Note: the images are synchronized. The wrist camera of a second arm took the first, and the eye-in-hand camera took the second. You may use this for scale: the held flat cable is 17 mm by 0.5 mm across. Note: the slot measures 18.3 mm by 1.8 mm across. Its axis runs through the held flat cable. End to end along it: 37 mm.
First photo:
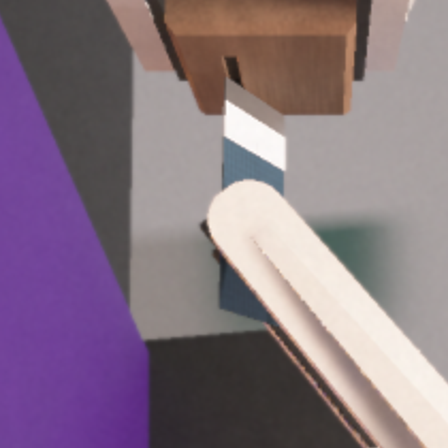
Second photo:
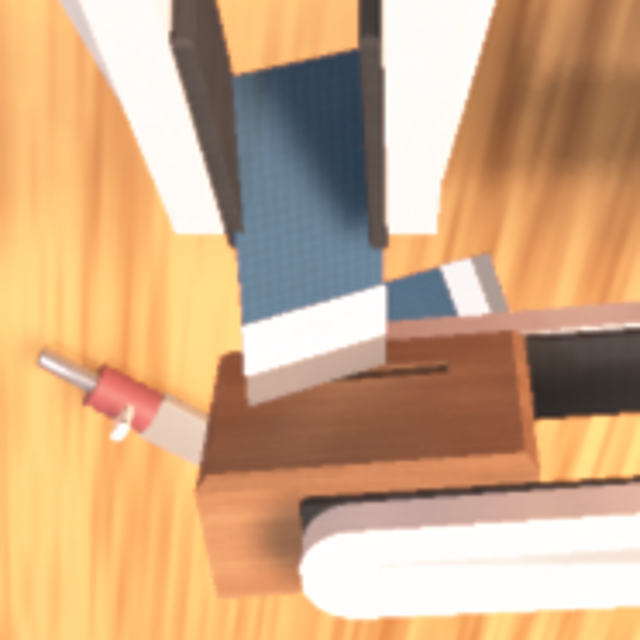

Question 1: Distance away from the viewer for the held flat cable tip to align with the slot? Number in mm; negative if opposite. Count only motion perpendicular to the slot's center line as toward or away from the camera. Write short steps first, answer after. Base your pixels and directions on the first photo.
The first photo: tip at (255, 97), slot at (235, 80)
The second photo: tip at (317, 383), slot at (364, 373)
Let g be the gap along the axis, d the offset away from the first photo's camera, and s the offset to the right in the first photo
s ≈ 3.3 mm
In the first photo it looks 2.6 mm out along the axis: 0.93 g + 0.37 d = 2.6
In the second photo it looks -5.3 mm across the axis (right is positive): -0.98 d - 0.18 s = -5.3
Solving: g = 0.9 mm, d = 4.8 mm
Answer: -4.8
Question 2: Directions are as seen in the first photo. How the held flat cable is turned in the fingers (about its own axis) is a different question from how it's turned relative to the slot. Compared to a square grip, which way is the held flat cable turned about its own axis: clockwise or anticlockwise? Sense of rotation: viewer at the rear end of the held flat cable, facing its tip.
Anticlockwise
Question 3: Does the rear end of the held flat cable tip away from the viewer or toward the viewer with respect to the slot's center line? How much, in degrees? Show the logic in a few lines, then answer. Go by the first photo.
If it were straight, the held flat cable would be seen about 69° from end-on
It's seen about 64° from end-on
Its rear end leans 69 - 64 = 5° toward the viewer, so its tip points away from the viewer
Answer: Toward, 5°
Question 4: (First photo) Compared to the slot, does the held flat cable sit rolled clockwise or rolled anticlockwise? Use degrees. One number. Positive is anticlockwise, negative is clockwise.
30
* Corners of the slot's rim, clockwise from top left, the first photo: (223, 57), (235, 57), (246, 101), (235, 101)
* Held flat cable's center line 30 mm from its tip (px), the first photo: (253, 274)
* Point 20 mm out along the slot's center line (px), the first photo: (232, 202)
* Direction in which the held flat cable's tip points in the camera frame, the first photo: [-0.01, -0.95, 0.30]
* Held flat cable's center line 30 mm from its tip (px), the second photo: (306, 128)
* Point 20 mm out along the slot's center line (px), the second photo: (344, 211)
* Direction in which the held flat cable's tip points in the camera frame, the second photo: [0.01, 0.78, 0.63]
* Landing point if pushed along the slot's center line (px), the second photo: (318, 390)
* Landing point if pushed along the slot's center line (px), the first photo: (256, 92)
